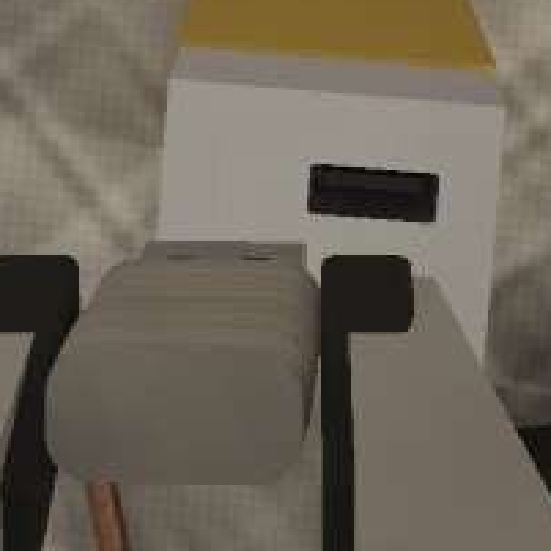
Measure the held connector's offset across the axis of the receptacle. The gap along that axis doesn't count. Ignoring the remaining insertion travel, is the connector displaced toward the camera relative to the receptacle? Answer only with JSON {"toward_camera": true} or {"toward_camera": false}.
{"toward_camera": true}
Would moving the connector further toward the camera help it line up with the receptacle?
No
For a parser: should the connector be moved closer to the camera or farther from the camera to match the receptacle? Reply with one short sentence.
It should be moved farther from the camera.
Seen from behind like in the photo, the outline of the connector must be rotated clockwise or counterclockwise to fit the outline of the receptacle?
clockwise
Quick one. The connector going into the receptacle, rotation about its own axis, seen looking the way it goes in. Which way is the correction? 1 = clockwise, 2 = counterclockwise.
1
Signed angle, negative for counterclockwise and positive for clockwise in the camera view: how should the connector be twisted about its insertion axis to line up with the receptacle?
5°
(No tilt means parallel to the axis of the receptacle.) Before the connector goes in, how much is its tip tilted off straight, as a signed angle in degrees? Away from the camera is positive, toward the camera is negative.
+4°
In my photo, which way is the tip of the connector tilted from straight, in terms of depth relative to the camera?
Away from the camera
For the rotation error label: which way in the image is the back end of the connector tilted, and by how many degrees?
Left, 3°
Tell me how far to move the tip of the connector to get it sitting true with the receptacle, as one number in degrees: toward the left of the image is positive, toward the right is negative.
3°
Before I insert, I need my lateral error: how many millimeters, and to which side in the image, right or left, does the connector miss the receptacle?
12.1 mm, left
